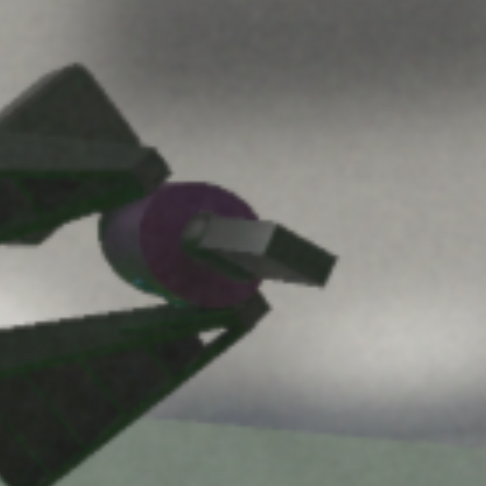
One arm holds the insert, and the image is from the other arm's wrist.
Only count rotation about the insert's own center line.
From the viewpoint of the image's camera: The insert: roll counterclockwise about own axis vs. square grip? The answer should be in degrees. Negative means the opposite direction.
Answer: 25
